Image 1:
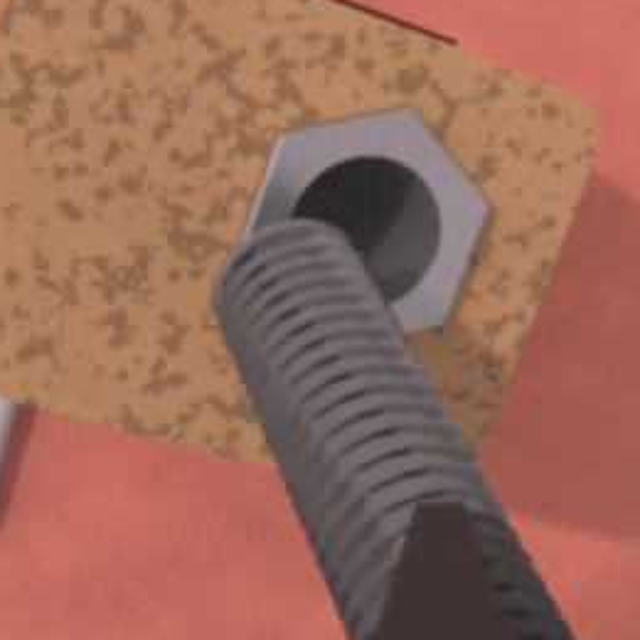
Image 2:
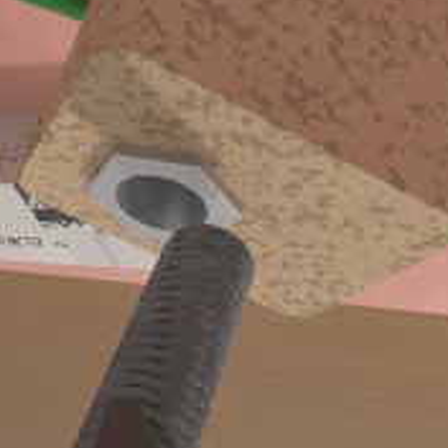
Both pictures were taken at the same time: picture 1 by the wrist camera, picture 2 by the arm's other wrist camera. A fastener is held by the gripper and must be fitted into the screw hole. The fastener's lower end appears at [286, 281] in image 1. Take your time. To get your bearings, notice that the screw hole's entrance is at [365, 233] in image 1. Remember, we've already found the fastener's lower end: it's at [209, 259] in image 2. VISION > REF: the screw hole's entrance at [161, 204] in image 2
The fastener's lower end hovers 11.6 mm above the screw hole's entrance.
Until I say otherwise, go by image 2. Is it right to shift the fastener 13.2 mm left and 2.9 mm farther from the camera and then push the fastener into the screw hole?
No. Tilt the fastener's rear end 4.9 degrees right and 20.2 degrees farther from the camera, pivoting on its tip. Then make that move, and guide it straight in.
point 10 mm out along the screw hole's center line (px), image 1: [386, 252]
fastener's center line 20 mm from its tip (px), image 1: [335, 384]
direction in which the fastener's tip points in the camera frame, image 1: [-0.35, -0.59, 0.73]
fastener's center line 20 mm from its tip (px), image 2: [184, 322]
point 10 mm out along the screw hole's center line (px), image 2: [149, 242]
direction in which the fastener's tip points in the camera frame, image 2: [0.32, -0.63, 0.71]
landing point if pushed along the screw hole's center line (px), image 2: [221, 214]
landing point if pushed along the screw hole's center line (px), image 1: [267, 257]
